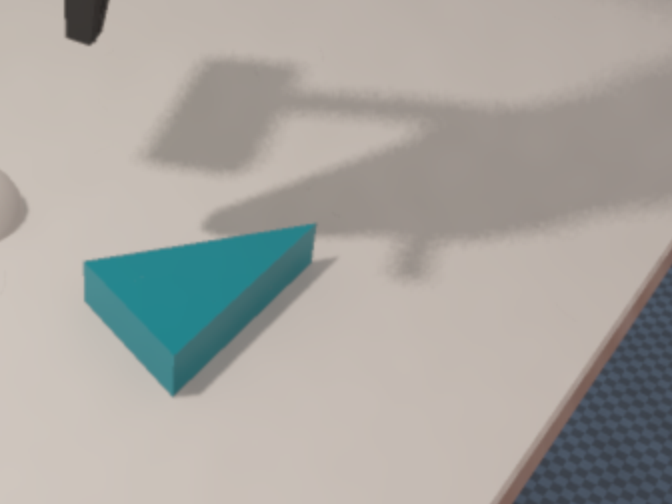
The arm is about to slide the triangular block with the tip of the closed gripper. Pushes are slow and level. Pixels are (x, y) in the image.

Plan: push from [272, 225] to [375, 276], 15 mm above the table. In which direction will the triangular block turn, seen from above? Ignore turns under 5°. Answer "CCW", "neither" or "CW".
CW

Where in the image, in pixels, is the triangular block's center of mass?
[193, 297]

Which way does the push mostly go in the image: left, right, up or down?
right
